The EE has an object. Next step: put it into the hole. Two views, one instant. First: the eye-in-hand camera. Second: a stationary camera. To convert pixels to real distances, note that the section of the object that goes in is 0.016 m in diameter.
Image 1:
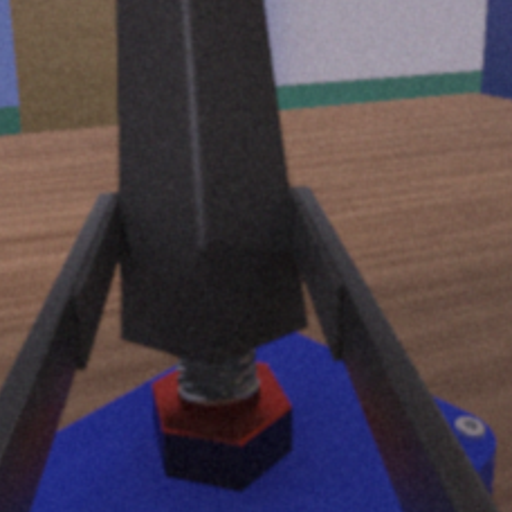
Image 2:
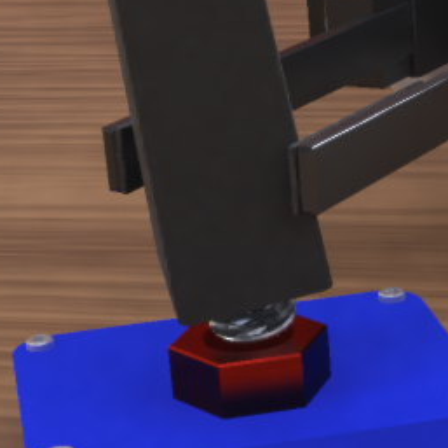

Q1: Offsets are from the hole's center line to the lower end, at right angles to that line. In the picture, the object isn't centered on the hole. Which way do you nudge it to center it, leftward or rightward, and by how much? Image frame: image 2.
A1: Leftward, 1.3 mm

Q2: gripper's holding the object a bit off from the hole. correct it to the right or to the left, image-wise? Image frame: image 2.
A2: to the left

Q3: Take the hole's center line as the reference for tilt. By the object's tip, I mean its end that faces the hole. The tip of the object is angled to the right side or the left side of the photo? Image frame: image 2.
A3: It is angled to the right side.

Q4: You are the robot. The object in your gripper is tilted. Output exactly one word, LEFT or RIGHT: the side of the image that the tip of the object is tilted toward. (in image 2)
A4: RIGHT

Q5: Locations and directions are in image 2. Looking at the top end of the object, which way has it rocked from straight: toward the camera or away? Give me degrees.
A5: Toward the camera, 13°

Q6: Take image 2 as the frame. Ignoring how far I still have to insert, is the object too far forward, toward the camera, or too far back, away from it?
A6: It's too far back.
